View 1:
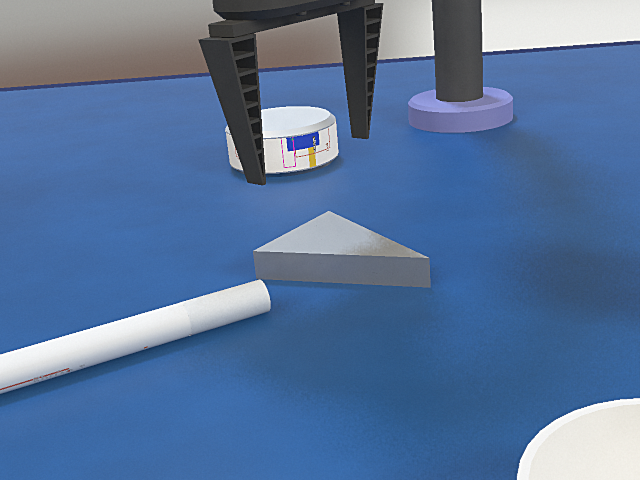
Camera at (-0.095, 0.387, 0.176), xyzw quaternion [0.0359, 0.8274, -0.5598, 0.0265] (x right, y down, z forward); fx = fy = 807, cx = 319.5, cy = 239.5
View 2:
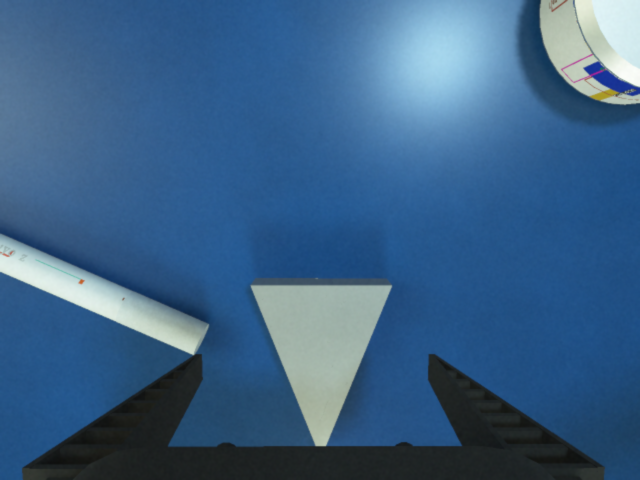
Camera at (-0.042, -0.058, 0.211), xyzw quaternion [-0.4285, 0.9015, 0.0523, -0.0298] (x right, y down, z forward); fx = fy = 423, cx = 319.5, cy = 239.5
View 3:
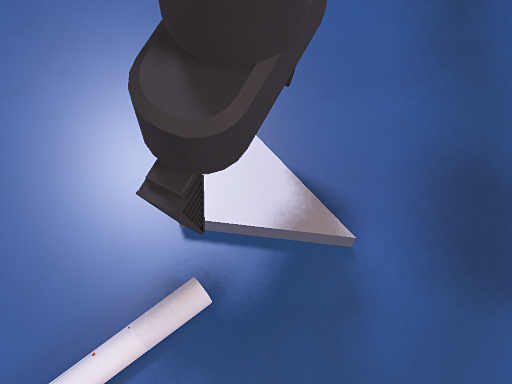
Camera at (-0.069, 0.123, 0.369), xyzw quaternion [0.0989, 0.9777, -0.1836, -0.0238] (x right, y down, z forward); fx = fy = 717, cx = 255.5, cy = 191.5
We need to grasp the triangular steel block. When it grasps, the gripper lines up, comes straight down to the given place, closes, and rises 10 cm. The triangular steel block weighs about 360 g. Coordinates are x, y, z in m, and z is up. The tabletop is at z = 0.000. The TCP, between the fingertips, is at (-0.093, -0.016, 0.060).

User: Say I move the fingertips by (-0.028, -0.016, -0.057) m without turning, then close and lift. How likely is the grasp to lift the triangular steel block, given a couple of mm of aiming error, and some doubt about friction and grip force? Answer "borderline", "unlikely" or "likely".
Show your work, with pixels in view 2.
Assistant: Open fingertips: (292, 342) and (457, 342)
Their height above the table: 0.003 m
Way in: a finger hits the triangular steel block at (286, 341).
Answer: unlikely
